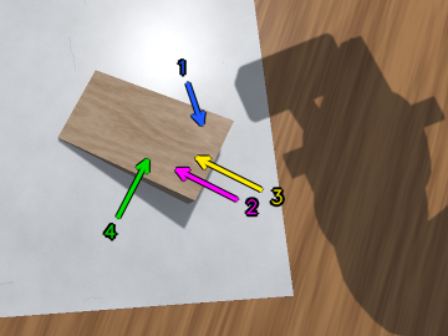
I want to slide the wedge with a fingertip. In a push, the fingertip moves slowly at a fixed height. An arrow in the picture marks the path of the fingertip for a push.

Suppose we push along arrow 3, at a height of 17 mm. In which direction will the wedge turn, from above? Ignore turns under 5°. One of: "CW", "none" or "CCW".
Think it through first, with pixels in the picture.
The push goes from [260, 189] to [197, 158].
In the picture, it goes mostly left.
The center of mass is at [158, 141].
The push's line passes through the center of mass.
Pushing left, through the center of mass, slides it with almost no turn.
Answer: none
